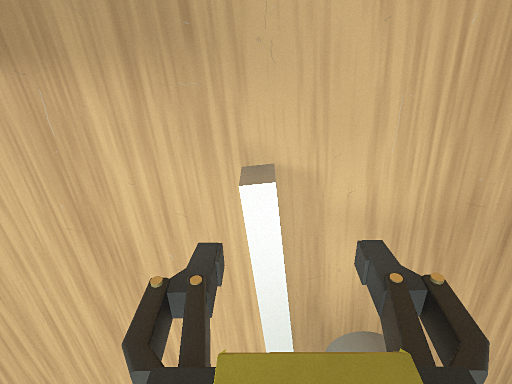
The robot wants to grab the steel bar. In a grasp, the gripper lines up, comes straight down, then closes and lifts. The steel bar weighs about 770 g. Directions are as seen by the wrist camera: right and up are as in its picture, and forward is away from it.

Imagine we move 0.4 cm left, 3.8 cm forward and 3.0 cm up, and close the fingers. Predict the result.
It swings in the fingers, since they grip too far from its center of mass.
